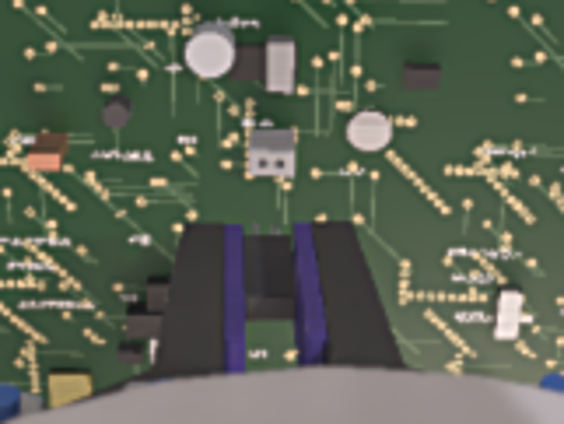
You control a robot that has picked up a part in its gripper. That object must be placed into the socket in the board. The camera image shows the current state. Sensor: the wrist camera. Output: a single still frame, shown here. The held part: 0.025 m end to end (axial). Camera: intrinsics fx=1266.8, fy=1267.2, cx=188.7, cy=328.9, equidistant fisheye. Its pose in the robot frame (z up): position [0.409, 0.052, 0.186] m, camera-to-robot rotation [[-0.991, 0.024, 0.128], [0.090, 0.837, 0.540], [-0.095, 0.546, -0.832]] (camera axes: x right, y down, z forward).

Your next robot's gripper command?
Tilt the part's rear end 3 degrees left and 6 degrees away from the camera, pivoting on its tip. Shift the part 2.5 mm away from the camera. Then guide it straight in.
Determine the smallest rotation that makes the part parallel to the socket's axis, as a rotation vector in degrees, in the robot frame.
[-6, 4, 0]
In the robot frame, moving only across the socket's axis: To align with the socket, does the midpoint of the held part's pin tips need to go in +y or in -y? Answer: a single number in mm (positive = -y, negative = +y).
-2.5
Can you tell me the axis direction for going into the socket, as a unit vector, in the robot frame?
[0.00, 0.00, -1.00]
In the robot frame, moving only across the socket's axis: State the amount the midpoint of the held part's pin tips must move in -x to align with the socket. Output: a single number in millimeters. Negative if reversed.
-0.2
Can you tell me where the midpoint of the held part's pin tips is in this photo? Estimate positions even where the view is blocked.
(264, 226)
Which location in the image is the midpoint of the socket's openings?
(271, 164)
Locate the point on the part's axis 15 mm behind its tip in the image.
(268, 273)
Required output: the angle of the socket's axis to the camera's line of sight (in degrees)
26
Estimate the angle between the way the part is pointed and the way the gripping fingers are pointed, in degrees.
0
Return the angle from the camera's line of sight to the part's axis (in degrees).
23
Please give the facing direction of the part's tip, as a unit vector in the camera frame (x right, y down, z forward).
[0.03, -0.46, 0.89]
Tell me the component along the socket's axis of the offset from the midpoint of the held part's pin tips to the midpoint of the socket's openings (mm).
24.6
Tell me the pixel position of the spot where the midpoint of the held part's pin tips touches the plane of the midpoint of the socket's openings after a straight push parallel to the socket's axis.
(271, 149)
